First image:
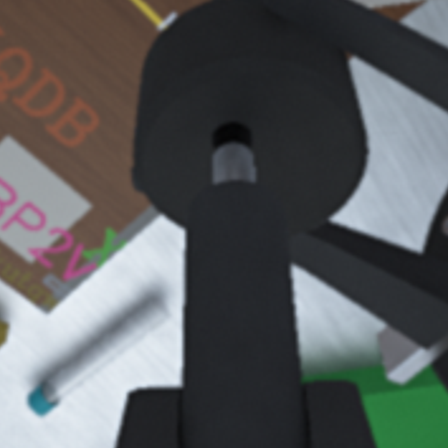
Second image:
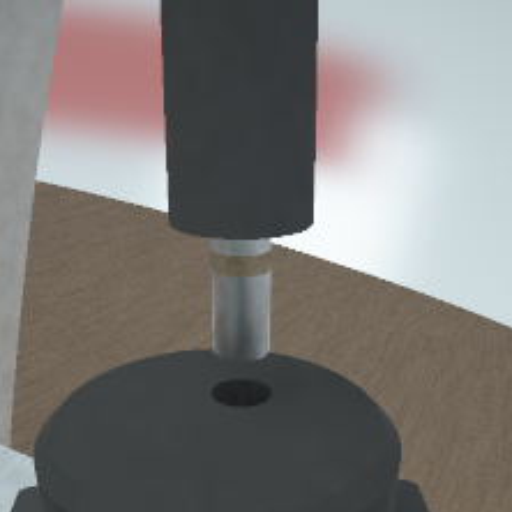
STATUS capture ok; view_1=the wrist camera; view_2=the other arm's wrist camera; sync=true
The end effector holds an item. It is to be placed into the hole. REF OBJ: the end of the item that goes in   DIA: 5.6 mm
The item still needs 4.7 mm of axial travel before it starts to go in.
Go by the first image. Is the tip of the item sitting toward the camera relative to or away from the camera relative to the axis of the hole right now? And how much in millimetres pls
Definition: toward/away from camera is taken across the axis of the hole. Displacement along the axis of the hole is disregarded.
0.0 mm
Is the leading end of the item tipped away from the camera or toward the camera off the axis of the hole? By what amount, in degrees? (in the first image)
0°
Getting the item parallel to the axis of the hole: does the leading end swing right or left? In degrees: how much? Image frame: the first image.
0°
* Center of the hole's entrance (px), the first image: [232, 139]
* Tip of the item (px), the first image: [233, 158]
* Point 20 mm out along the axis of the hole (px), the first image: [236, 228]
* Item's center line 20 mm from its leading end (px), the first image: [237, 253]
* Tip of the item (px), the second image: [241, 350]
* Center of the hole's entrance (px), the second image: [241, 392]
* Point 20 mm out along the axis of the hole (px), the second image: [241, 201]
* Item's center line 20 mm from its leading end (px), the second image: [240, 151]
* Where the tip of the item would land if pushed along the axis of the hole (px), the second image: [241, 392]
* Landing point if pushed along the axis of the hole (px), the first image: [232, 139]
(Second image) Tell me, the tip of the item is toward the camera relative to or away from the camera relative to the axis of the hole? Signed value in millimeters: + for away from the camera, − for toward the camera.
0.0
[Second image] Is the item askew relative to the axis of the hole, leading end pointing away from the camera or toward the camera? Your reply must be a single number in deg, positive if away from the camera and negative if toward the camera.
0
